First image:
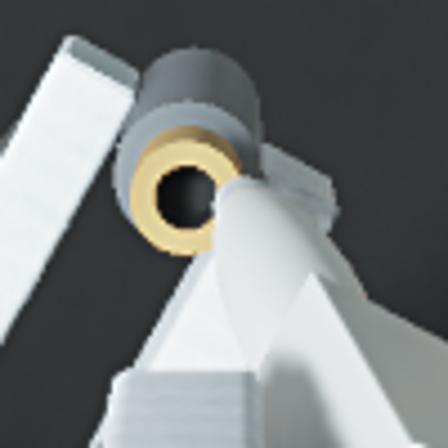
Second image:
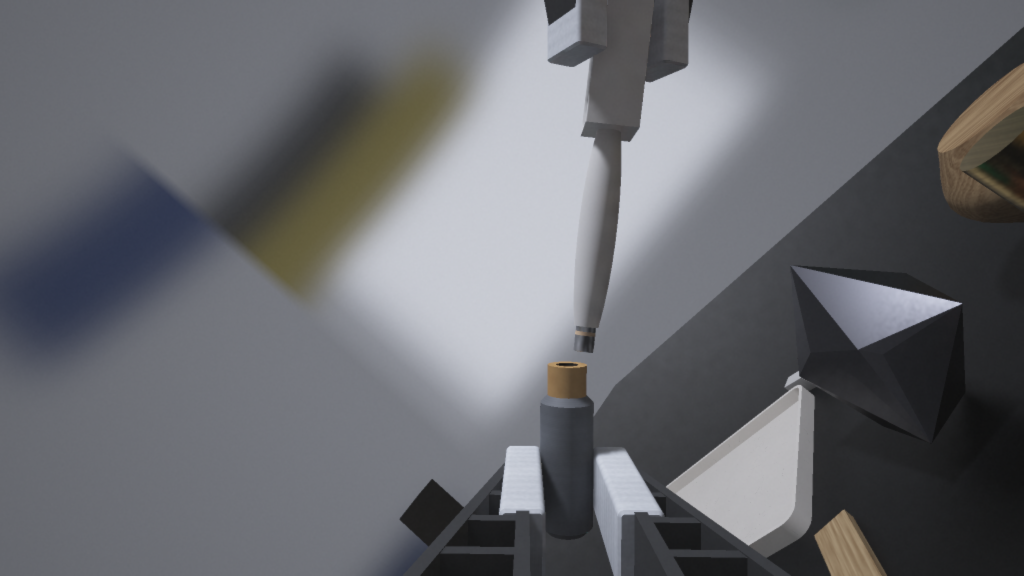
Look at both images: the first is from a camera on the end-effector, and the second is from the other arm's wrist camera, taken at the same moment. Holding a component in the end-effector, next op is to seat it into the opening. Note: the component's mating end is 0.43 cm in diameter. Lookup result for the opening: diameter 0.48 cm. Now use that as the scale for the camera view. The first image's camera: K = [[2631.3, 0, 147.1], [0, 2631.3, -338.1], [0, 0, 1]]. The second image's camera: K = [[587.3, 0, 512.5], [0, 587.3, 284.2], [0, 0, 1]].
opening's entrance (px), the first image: (186,198)
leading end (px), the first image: (242,206)
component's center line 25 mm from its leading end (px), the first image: (292,300)
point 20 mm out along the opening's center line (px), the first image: (180,263)
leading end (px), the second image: (583,351)
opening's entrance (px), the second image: (567,364)
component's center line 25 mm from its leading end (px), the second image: (596,235)
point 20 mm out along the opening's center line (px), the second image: (567,269)
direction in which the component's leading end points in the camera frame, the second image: [-0.12, 0.99, -0.02]
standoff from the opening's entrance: 2.5 mm
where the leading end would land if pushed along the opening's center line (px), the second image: (583,363)
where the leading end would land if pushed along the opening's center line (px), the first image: (242,198)
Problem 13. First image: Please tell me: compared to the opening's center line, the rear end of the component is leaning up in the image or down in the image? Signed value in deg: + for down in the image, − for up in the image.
1
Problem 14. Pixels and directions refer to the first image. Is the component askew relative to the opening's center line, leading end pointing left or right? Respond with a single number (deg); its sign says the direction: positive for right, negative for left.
-7
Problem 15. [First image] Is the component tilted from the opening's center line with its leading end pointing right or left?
left
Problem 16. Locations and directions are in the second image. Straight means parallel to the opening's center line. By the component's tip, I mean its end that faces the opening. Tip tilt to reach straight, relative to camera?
3° away from the camera.
